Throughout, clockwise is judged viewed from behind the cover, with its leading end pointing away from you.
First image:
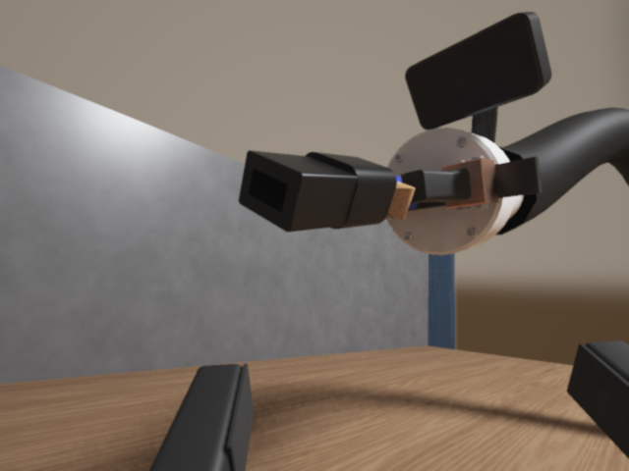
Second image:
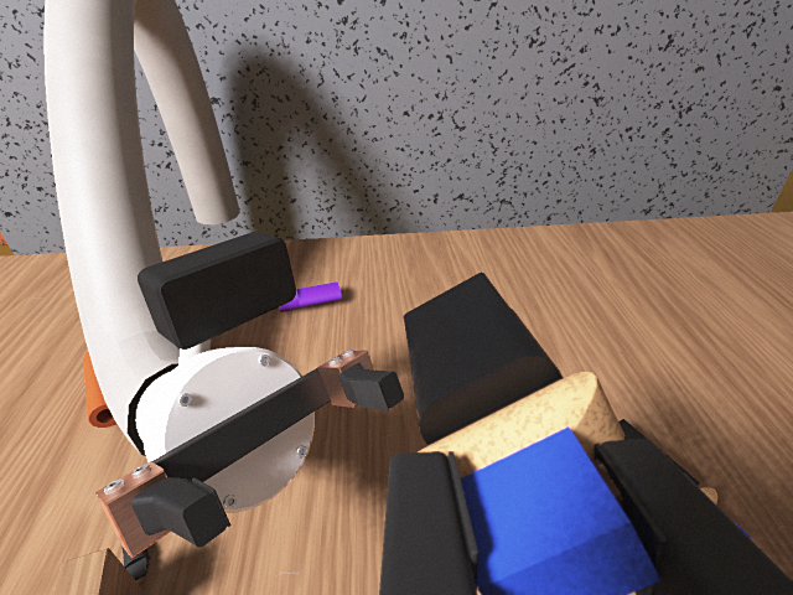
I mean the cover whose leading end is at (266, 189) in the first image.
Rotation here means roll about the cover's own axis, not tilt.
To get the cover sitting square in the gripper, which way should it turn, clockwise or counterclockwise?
Clockwise

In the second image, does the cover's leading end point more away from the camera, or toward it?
Away
